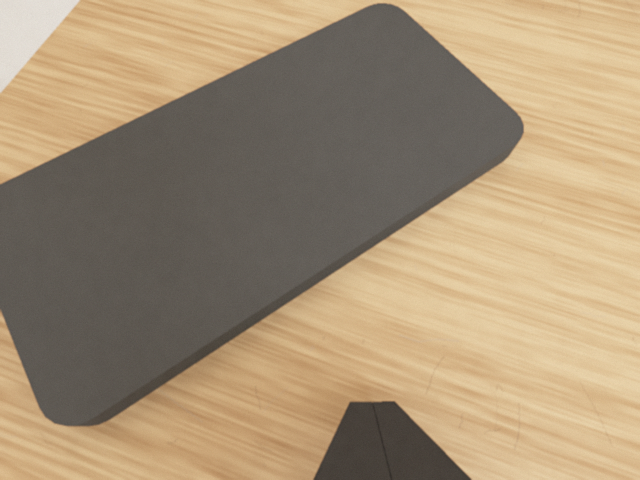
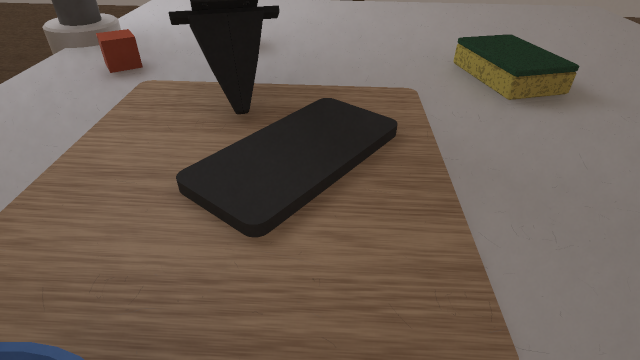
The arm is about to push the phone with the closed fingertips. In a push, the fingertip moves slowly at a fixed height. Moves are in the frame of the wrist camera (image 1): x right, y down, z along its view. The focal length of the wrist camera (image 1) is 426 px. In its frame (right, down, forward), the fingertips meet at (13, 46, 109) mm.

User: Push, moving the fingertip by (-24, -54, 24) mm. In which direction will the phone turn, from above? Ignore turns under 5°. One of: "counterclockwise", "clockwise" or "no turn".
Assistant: no turn

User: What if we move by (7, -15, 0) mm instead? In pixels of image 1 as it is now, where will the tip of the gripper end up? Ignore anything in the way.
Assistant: (398, 361)

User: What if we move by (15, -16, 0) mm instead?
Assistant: (429, 359)
